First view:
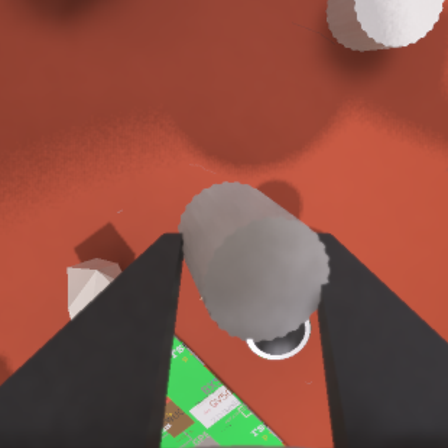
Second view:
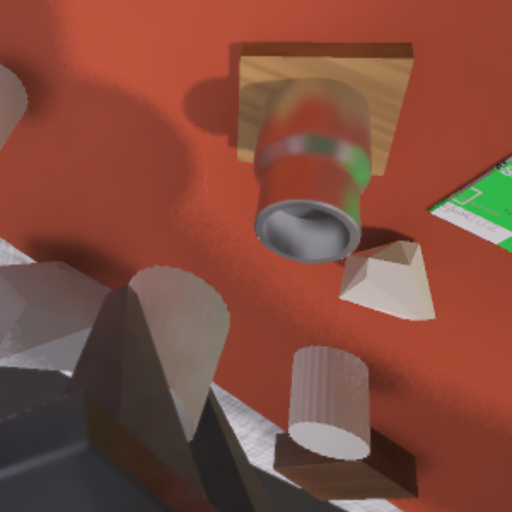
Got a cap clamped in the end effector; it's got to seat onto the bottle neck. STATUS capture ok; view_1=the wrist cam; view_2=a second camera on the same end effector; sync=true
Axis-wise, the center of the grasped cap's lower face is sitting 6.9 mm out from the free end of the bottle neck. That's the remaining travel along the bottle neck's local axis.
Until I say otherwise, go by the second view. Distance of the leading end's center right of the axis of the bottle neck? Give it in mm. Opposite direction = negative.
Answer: -22.9

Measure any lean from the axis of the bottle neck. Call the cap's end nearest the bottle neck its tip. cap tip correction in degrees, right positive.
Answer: -6

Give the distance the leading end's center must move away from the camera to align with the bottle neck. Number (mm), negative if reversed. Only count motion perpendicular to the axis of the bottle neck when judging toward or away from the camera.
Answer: -27.0

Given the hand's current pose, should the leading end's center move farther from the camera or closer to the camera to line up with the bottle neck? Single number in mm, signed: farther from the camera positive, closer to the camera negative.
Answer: -27.0

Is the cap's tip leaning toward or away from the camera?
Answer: It's leaning away from the camera.

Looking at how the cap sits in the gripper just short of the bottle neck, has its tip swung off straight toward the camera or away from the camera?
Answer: Its tip has swung 11° away from the camera.
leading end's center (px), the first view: (228, 231)
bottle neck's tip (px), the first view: (278, 331)
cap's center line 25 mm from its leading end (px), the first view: (261, 271)
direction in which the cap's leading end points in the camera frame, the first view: [-0.29, -0.25, 0.92]
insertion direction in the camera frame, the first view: [-0.08, -0.27, 0.96]
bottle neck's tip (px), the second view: (304, 234)
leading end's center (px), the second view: (177, 306)
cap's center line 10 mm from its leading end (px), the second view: (163, 336)
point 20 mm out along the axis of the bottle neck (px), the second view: (298, 318)
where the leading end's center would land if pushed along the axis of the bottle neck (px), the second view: (182, 283)
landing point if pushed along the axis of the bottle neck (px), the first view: (226, 222)
